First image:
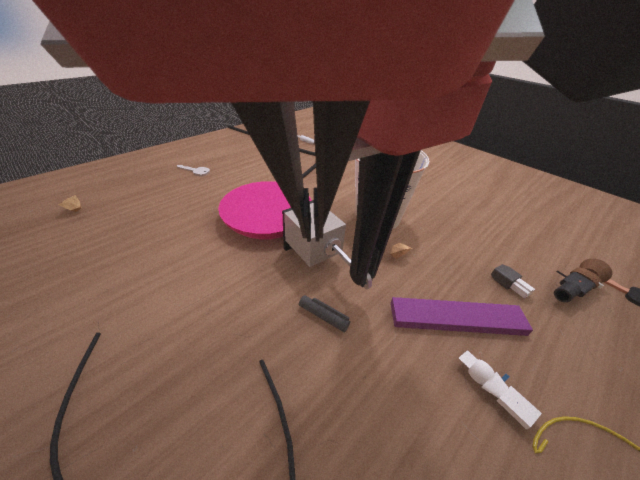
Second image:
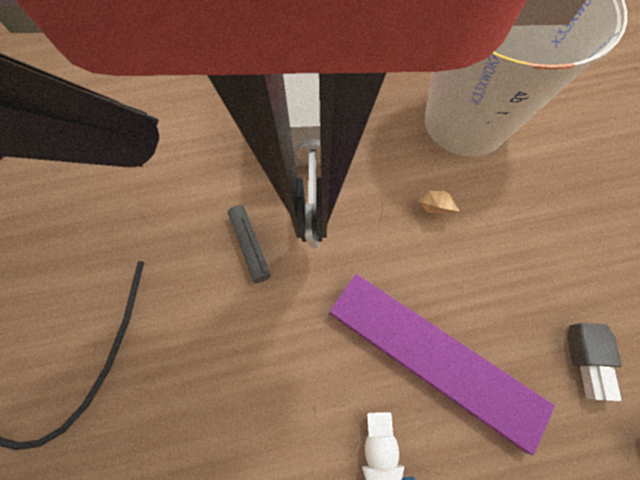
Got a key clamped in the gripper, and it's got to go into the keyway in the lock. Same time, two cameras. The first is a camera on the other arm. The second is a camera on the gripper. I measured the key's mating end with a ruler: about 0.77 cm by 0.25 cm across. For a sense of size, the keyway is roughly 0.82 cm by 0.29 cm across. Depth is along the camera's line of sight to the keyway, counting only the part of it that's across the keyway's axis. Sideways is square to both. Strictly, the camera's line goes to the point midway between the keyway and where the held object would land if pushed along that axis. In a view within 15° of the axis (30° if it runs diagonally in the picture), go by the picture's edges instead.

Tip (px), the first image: x=333, y=246
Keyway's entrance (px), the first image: x=333, y=247
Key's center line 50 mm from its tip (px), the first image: x=368, y=282
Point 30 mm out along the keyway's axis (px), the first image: x=354, y=266
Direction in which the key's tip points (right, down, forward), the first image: [-0.54, -0.59, 0.60]
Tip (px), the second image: x=312, y=152
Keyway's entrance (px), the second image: x=313, y=153
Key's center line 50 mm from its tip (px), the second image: x=312, y=239
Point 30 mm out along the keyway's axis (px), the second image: x=315, y=203
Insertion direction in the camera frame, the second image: [-0.04, -0.93, 0.36]
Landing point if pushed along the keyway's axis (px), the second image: x=312, y=151
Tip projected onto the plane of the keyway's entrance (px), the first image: x=333, y=246
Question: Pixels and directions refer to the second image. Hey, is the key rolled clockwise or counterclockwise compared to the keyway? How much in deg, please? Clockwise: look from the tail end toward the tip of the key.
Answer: Hard to tell from this view: somewhere between 7.0° clockwise and 22.0° counterclockwise. I'd look again from closer, or from another side.
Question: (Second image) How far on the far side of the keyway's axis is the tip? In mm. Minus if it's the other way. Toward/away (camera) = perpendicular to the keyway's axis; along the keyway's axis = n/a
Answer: -2
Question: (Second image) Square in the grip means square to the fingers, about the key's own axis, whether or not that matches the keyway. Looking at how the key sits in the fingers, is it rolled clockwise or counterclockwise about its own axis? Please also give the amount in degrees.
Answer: Hard to tell from this view: somewhere between 4.0° clockwise and 25.0° counterclockwise. I'd look again from closer, or from another side.
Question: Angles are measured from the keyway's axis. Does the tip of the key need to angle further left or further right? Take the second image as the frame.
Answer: Further left
